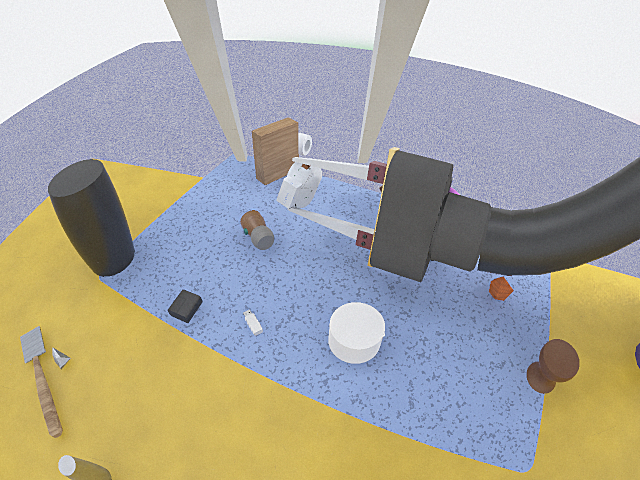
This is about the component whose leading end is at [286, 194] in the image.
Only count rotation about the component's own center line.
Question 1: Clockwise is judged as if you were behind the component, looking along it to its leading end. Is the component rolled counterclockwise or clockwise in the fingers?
counterclockwise
